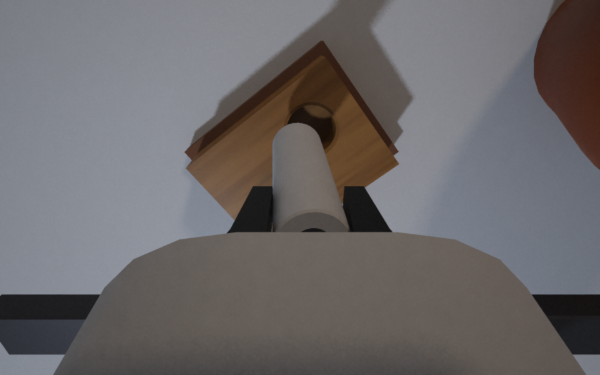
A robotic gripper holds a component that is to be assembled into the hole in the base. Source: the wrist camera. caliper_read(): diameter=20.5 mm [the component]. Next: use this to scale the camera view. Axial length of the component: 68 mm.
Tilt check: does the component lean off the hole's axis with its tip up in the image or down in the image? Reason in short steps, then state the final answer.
Tip at [296, 146]
50 mm back along its center line: [306, 207]
If it were straight, that would be at [301, 191]
The difference has a component of 16.6 px down in the image
At about 3.09 px/mm, that's 16.6 / 3.09 = 5.4 mm
Its back end leans asin(5.4 / 50) = 6° that way, so its tip points up in the image
Final answer: up
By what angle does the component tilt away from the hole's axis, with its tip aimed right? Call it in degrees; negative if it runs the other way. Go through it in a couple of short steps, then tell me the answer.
Tip at [296, 146]
50 mm back along its center line: [306, 207]
If it were straight, that would be at [301, 191]
The difference has a component of 5.9 px right
At about 3.37 px/mm, that's 5.9 / 3.37 = 1.8 mm
Its back end leans asin(1.8 / 50) = 2° that way, so its tip points left
Final answer: -2
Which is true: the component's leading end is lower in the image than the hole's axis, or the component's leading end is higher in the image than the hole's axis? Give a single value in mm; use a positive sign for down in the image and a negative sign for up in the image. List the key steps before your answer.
Tip at [296, 146], hole at [311, 130]
Gap along the axis ≈ 17.6 mm
Pushed straight in, it lands at [295, 136]
Its miss has a component of 5.5 px down in the image
Scale that way ≈ 2.12 px/mm
Offset = 5.5 / 2.12 = 2.6 mm
Final answer: +2.6
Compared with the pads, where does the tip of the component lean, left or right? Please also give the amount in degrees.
left, 4°
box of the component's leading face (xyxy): [272, 122, 321, 168]
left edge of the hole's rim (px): [286, 130]
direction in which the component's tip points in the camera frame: [-0.07, -0.47, 0.88]
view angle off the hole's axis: 13°
